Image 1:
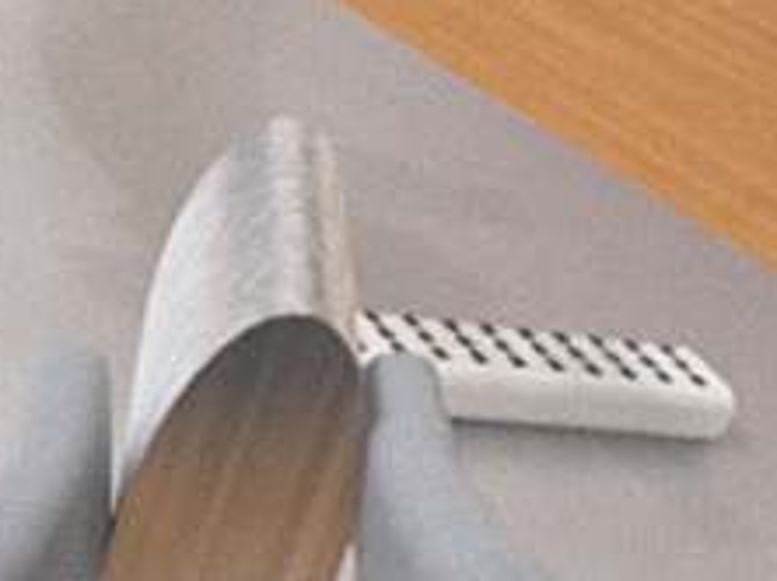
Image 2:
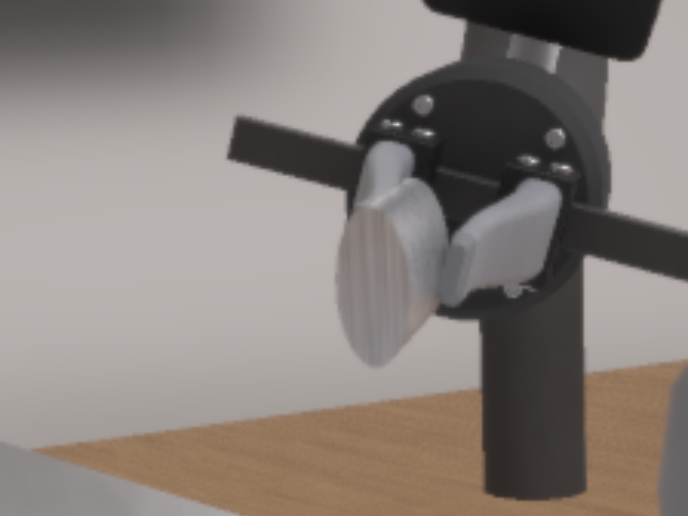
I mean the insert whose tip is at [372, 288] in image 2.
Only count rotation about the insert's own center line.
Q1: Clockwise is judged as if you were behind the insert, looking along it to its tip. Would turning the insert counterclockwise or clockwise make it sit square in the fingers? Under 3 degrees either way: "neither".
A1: counterclockwise
